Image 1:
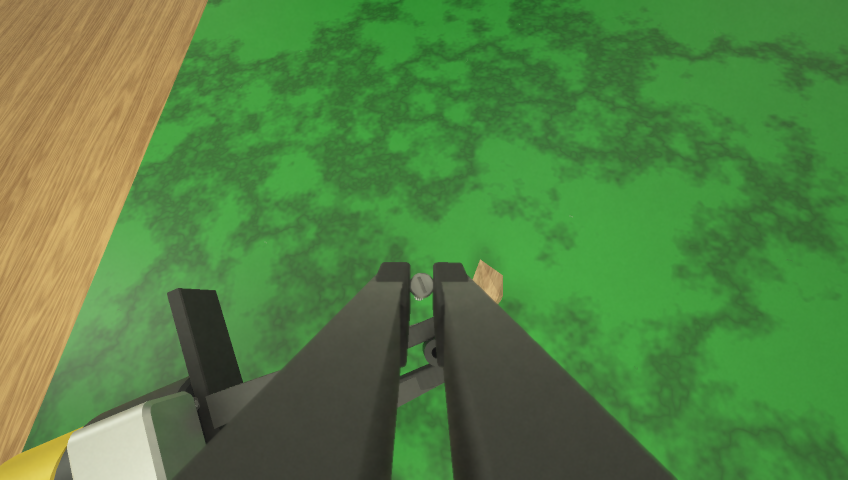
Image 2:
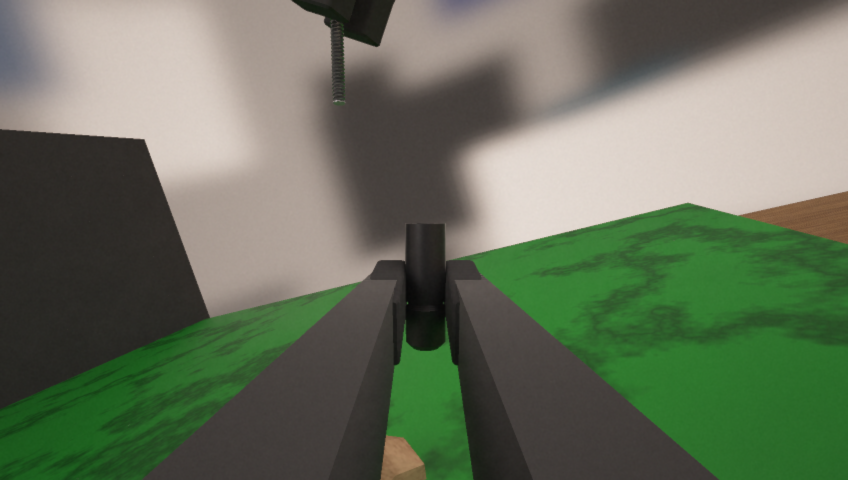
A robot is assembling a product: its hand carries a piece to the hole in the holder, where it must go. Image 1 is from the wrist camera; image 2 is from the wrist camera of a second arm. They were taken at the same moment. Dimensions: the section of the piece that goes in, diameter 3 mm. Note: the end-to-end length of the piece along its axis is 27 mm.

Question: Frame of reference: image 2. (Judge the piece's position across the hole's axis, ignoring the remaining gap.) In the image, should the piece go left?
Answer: No
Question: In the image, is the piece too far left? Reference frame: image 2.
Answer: Yes
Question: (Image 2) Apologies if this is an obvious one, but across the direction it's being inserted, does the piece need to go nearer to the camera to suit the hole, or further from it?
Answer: nearer
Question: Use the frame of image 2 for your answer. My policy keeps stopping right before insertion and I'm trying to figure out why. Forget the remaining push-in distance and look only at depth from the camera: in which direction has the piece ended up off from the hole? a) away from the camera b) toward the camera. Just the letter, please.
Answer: a
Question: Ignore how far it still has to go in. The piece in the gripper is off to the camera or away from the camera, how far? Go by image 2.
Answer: Away from the camera, 3 mm.
